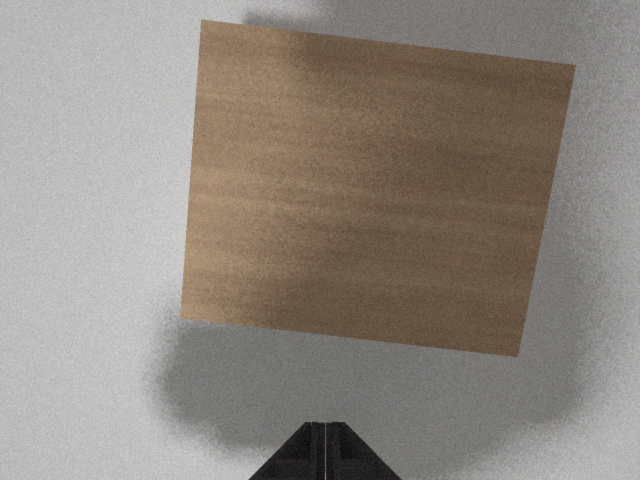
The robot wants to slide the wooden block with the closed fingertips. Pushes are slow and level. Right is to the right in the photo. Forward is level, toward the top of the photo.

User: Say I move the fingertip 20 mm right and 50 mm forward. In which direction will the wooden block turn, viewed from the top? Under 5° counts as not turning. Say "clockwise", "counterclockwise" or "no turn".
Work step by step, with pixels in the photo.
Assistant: The push goes from (325, 450) to (411, 256).
In the photo, it goes mostly up.
The center of mass is at (361, 189).
The push's line passes right of the center of mass.
Pushing up, right of the center of mass, turns it counterclockwise.
Answer: counterclockwise
